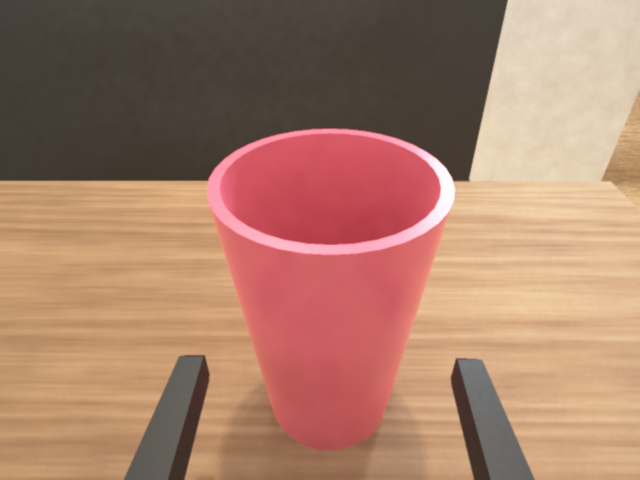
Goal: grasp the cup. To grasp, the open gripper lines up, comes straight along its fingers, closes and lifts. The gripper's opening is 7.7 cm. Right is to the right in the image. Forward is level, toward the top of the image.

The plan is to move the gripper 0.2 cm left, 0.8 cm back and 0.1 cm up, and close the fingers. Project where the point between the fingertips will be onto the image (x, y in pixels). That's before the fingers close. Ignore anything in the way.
(323, 386)

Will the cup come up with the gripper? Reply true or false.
false

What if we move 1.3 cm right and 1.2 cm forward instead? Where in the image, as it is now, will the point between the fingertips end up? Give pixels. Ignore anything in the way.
(368, 336)

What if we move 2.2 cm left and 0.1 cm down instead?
(258, 368)

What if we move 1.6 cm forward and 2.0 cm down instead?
(328, 365)

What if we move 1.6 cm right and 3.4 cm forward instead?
(370, 291)
